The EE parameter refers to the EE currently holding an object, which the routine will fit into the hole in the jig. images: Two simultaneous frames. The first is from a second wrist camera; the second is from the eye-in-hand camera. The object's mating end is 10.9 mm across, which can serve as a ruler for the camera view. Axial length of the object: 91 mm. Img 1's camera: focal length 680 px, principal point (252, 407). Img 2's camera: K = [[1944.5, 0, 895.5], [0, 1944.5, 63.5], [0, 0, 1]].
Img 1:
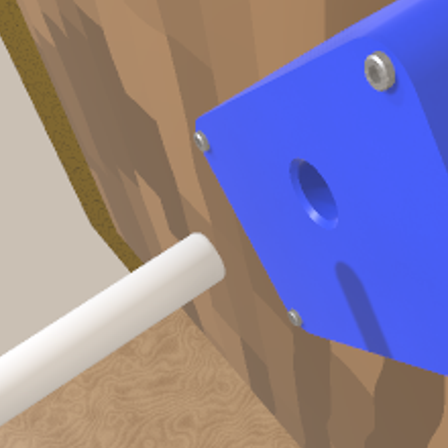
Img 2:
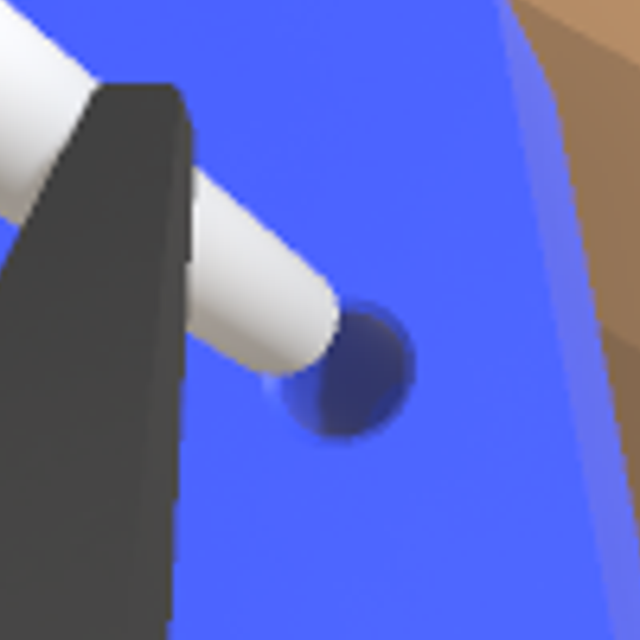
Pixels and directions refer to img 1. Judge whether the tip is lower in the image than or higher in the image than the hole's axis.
Higher

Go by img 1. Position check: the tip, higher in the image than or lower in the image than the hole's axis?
Higher
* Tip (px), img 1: (211, 254)
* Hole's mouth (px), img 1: (313, 194)
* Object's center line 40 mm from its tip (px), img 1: (43, 363)
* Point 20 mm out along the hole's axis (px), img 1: (236, 244)
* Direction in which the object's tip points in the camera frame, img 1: [0.80, -0.57, 0.17]
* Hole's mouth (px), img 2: (339, 372)
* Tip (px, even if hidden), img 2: (283, 321)
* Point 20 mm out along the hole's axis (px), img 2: (287, 334)
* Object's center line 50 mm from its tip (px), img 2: (83, 173)
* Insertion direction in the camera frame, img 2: [-0.01, 0.33, 0.94]
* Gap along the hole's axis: 25.8 mm
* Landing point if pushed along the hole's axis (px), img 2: (350, 371)
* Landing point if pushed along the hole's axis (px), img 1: (311, 189)

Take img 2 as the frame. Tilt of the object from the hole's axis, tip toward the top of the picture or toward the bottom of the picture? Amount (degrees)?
0°
